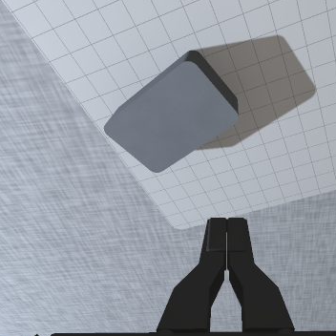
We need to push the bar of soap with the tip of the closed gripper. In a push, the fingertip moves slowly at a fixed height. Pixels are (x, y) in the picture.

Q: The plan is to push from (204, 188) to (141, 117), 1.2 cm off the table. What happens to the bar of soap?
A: It slides, and turns clockwise by about 45° (seen from above).
